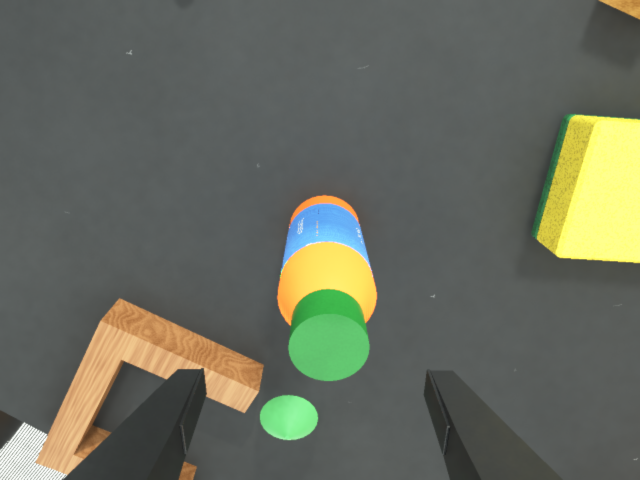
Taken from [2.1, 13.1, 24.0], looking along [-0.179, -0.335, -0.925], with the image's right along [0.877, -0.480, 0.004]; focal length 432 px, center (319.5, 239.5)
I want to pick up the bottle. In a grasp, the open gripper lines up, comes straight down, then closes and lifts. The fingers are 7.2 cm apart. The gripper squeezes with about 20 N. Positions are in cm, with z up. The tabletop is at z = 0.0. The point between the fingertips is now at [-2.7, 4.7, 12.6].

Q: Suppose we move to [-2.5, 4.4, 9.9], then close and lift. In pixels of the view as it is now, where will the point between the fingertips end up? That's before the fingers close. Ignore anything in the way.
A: [322, 336]

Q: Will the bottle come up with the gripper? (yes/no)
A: yes

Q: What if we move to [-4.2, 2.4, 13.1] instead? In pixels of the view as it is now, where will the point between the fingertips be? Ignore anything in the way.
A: [309, 454]

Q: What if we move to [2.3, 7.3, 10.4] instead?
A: [408, 223]

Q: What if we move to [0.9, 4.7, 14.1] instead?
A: [425, 369]

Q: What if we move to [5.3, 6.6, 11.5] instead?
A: [515, 211]
